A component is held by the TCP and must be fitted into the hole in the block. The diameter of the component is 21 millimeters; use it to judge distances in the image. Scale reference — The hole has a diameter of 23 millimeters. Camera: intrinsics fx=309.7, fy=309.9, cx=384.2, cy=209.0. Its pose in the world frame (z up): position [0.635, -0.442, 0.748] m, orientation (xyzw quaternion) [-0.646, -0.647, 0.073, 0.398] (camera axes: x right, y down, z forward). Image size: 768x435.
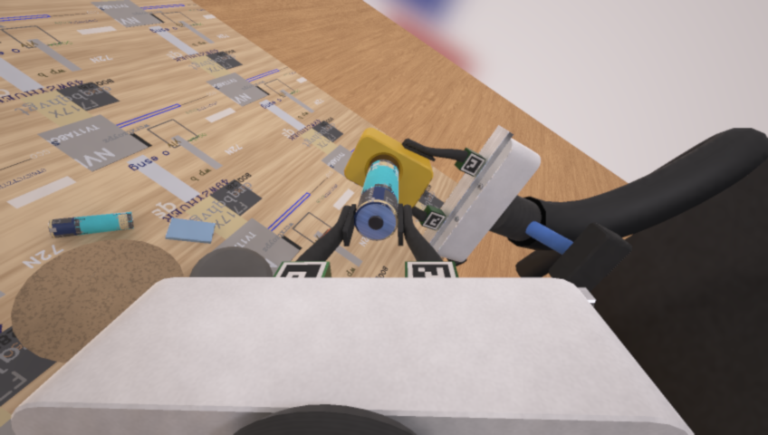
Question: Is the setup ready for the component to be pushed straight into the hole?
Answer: Yes. It's lined up and straight, so slide it straight in.

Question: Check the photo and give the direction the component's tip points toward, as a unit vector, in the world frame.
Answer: [-0.87, 0.35, -0.33]

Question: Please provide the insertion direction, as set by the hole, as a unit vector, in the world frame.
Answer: [-0.87, 0.35, -0.33]
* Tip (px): (383, 174)
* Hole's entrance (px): (383, 171)
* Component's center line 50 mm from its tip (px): (378, 204)
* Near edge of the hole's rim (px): (386, 155)
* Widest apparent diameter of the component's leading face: 31 px
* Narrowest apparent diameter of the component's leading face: 29 px
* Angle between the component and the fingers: 0.0°
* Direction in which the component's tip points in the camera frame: [0.04, -0.42, 0.90]
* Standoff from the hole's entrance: 7 mm
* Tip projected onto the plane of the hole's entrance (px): (383, 171)
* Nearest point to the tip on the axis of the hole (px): (383, 174)
